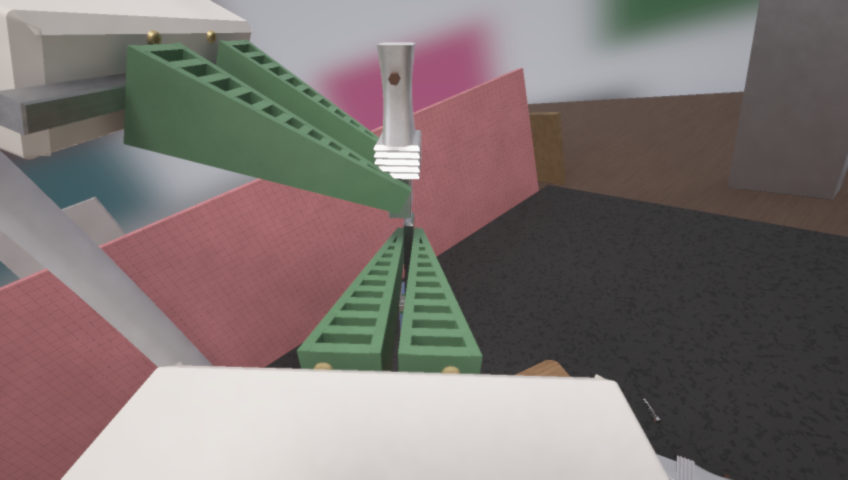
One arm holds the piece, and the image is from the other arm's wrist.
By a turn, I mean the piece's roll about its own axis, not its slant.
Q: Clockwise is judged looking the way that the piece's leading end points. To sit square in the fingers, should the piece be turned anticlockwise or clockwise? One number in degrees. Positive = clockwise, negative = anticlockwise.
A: 0
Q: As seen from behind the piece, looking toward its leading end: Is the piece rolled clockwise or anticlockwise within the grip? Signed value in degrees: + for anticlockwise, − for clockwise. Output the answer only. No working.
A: 0
